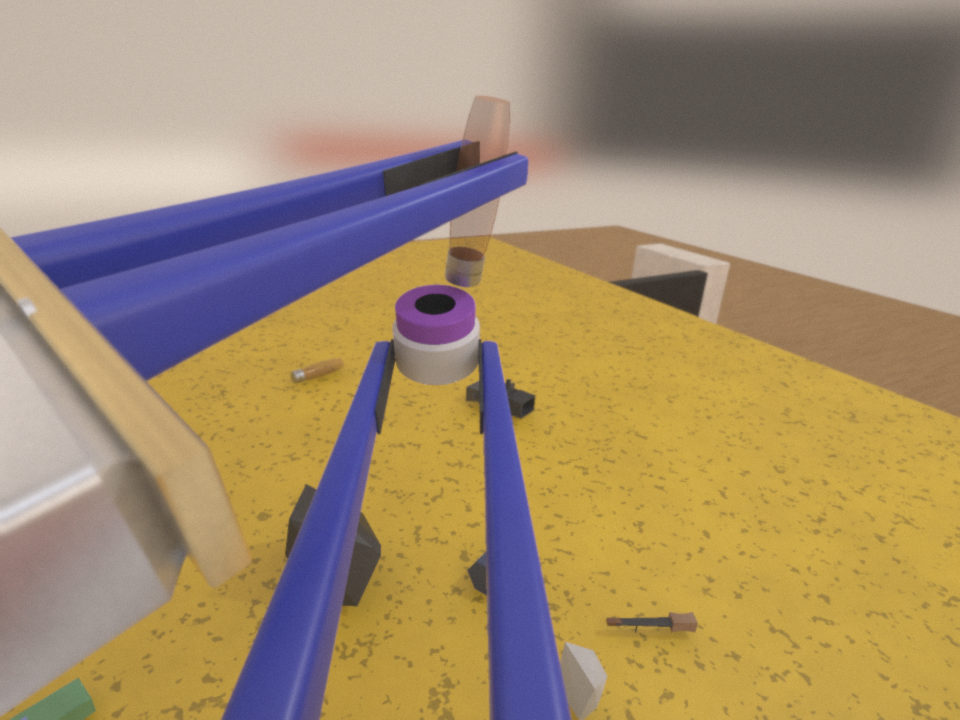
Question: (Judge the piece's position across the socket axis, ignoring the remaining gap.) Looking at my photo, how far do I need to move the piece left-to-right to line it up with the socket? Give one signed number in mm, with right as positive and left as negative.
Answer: -9.3 mm
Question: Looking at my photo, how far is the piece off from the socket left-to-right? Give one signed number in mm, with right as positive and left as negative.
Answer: +9.3 mm
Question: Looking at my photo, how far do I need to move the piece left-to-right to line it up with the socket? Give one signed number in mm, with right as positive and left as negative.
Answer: -9.3 mm
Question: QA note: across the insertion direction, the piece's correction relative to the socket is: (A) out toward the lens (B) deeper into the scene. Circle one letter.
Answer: A
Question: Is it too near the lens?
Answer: No
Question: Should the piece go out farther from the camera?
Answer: No
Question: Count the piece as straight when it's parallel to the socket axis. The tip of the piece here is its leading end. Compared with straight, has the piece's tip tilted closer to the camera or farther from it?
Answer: Closer to the camera.
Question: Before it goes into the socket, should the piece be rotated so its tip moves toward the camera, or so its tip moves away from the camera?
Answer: It should be rotated so its tip moves away from the camera.
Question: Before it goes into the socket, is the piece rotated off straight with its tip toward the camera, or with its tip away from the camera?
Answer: It's rotated with its tip toward the camera.
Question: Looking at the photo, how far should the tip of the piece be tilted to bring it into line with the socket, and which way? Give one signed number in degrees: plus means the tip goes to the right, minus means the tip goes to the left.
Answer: 10°
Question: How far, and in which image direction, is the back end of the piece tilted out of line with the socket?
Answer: 10° to the right
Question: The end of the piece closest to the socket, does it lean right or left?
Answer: It leans left.
